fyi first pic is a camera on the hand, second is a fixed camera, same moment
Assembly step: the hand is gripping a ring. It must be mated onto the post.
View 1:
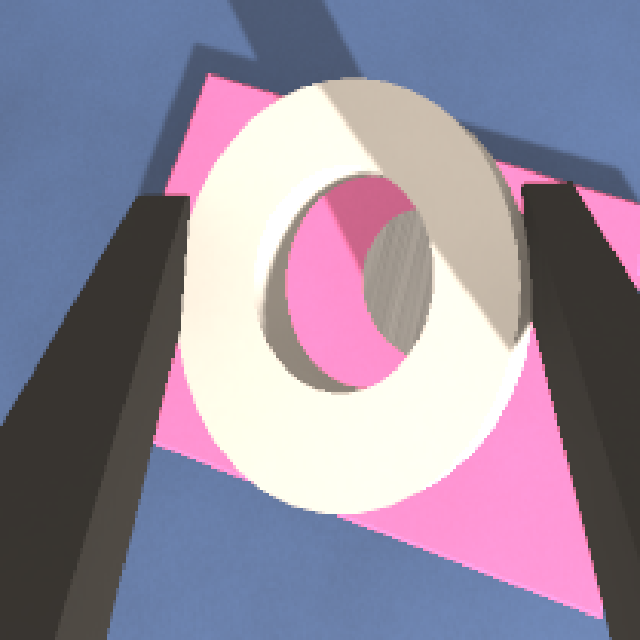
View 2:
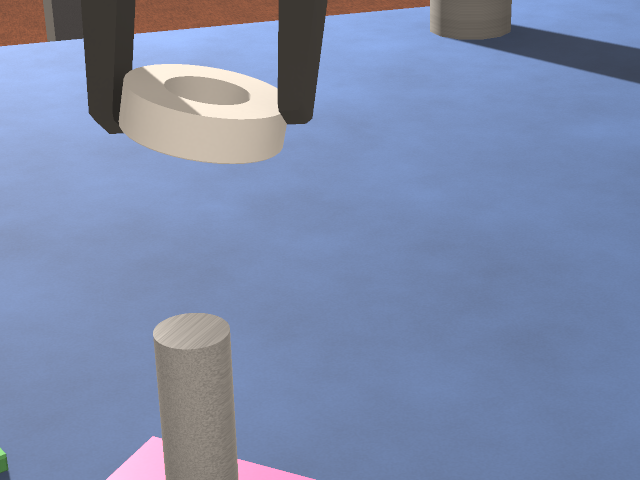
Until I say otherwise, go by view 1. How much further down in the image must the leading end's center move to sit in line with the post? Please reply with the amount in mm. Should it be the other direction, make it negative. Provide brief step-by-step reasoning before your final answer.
Leading end at (368, 276), post at (423, 279)
Gap along the axis ≈ 43.1 mm
Pushed straight on, it lands at (393, 308)
Its miss has a component of 28.1 px down in the image
Scale that way ≈ 9.18 px/mm
Offset = 28.1 / 9.18 = 3.1 mm
Answer: -3.1
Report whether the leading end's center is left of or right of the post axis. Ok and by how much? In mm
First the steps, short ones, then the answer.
Leading end at (368, 276), post at (423, 279)
Gap along the axis ≈ 43.1 mm
Pushed straight on, it lands at (393, 308)
Its miss has a component of 30.0 px left
Scale that way ≈ 7.49 px/mm
Offset = 30.0 / 7.49 = 4.0 mm
Answer: Left, 4.0 mm
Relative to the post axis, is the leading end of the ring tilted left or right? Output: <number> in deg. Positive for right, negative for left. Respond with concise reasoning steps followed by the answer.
Leading end at (368, 276)
10 mm back along its center line: (340, 273)
If it were straight, that would be at (360, 266)
The difference has a component of 20.4 px left
At about 10.87 px/mm, that's 20.4 / 10.87 = 1.9 mm
Its top leans asin(1.9 / 10) = 11° that way, so its leading end points right
Answer: +11
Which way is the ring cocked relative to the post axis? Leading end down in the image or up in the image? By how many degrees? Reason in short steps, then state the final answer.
Leading end at (368, 276)
10 mm back along its center line: (340, 273)
If it were straight, that would be at (360, 266)
The difference has a component of 6.8 px down in the image
At about 13.18 px/mm, that's 6.8 / 13.18 = 0.5 mm
Its top leans asin(0.5 / 10) = 3° that way, so its leading end points up in the image
Answer: Up, 3 degrees
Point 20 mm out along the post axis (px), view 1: (417, 264)
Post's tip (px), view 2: (191, 330)
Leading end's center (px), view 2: (201, 133)
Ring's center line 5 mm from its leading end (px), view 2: (204, 110)
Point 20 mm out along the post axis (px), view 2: (185, 244)
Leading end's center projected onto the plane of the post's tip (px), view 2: (213, 325)
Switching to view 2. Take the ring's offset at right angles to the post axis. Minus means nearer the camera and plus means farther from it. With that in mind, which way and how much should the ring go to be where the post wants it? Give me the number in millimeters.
-1.8 mm
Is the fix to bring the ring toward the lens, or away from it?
Toward the lens, 1.8 mm.
